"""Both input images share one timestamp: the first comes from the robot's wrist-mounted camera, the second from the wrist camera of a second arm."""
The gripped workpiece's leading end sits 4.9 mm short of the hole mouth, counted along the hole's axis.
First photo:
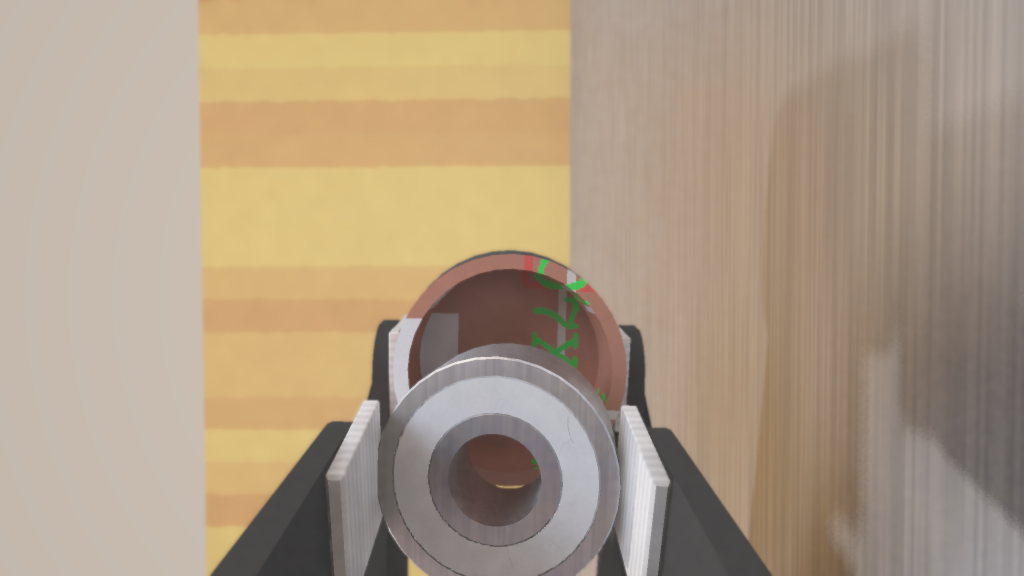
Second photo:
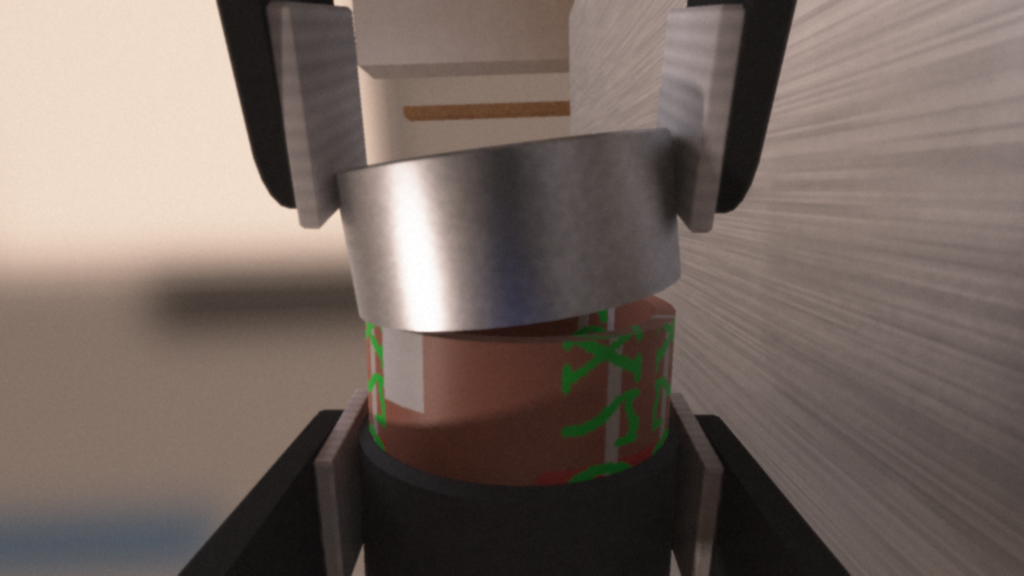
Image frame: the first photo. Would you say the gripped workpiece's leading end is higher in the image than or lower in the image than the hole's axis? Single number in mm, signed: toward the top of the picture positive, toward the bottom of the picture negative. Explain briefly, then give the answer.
Leading end at (507, 448), hole at (510, 371)
Gap along the axis ≈ 4.9 mm
Pushed straight in, it lands at (507, 441)
Its miss has a component of 69.9 px toward the bottom of the picture
Scale that way ≈ 5.24 px/mm
Offset = 69.9 / 5.24 = 13.3 mm
So: -13.3

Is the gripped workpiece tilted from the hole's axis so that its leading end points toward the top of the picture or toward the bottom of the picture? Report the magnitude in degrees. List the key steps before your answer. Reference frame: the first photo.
Leading end at (507, 448)
10 mm back along its center line: (499, 467)
If it were straight, that would be at (508, 466)
The difference has a component of 0.8 px toward the bottom of the picture
At about 6.01 px/mm, that's 0.8 / 6.01 = 0.1 mm
Its rear end leans asin(0.1 / 10) = 1° that way, so its leading end points toward the top of the picture
So: 1 degree up

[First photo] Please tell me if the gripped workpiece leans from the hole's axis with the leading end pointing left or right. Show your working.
Leading end at (507, 448)
10 mm back along its center line: (499, 467)
If it were straight, that would be at (508, 466)
The difference has a component of 8.4 px left
At about 6.08 px/mm, that's 8.4 / 6.08 = 1.4 mm
Its rear end leans asin(1.4 / 10) = 8° that way, so its leading end points right
So: right

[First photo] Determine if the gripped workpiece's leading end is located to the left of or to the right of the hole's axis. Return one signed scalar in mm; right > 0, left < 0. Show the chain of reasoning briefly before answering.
Leading end at (507, 448), hole at (510, 371)
Gap along the axis ≈ 4.9 mm
Pushed straight in, it lands at (507, 441)
Its miss has a component of 2.6 px left
Scale that way ≈ 5.28 px/mm
Offset = 2.6 / 5.28 = 0.5 mm
So: -0.5

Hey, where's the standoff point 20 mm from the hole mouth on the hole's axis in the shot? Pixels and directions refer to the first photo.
(511, 392)

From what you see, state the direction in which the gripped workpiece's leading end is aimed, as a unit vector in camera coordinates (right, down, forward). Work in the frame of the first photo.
[0.12, -0.05, 0.99]

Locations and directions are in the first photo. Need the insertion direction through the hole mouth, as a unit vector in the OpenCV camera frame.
[-0.02, -0.04, 1.00]

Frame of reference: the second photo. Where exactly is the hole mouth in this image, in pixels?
(520, 302)

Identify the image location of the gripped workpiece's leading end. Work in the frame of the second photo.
(518, 285)

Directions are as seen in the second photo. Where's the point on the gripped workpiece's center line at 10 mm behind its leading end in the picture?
(508, 203)

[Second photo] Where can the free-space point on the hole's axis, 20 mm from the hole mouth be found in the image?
(521, 162)

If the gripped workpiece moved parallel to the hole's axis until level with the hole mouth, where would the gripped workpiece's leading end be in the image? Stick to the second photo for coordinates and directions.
(518, 324)

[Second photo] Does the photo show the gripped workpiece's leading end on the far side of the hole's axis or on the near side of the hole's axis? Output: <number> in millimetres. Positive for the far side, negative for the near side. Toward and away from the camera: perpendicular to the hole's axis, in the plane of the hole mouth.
-13.3
